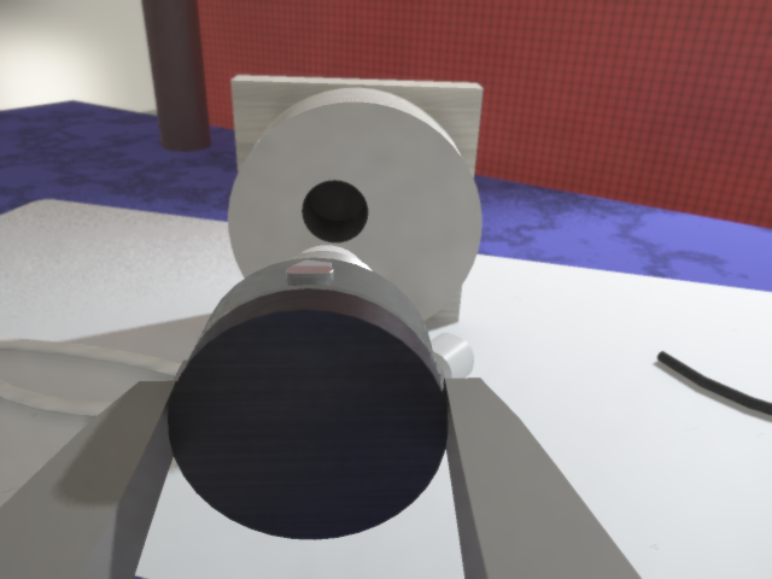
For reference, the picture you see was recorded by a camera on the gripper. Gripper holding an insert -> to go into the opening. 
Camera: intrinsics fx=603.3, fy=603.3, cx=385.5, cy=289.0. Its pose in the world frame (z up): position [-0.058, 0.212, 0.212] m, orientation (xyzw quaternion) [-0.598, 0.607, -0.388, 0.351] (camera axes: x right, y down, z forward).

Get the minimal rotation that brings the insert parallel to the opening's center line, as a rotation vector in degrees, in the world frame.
[0, -4, 0]
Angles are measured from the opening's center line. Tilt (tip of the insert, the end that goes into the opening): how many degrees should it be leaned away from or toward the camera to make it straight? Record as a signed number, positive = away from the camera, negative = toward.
-4°
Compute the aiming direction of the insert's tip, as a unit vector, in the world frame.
[1.00, 0.00, -0.06]
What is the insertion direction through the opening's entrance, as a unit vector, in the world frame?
[1.00, 0.00, 0.00]
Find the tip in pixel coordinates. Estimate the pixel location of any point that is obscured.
[328, 276]
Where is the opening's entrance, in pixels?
[335, 212]
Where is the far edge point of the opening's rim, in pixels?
[331, 242]
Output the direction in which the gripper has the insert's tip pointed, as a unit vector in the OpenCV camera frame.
[-0.04, -0.40, 0.92]
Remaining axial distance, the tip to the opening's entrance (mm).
65.3 mm
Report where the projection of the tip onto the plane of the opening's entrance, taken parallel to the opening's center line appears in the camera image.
[335, 211]
